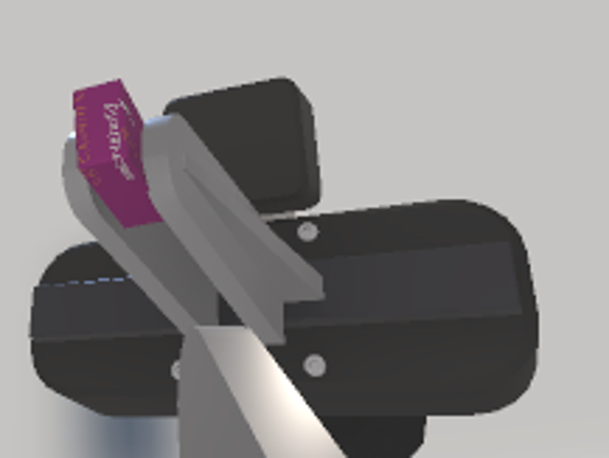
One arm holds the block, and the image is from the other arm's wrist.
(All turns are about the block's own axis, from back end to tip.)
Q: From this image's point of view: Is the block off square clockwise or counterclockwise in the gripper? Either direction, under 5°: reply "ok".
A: Counterclockwise
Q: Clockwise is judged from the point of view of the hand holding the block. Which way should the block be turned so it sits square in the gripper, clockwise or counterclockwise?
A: Counterclockwise
